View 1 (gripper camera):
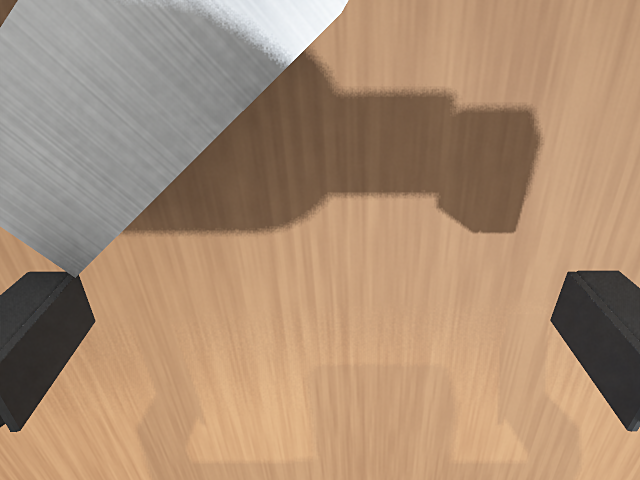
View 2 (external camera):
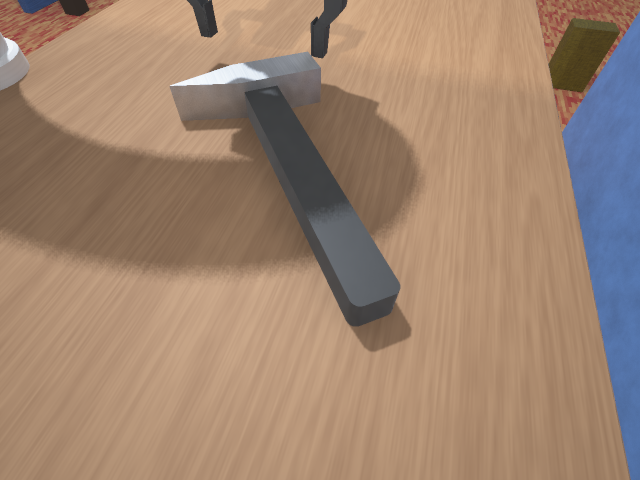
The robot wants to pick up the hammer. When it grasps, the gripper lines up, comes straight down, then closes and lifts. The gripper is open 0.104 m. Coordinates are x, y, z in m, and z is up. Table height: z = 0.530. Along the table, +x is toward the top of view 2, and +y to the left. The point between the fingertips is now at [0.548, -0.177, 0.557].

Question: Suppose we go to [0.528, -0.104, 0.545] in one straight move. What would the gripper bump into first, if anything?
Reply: The hammer
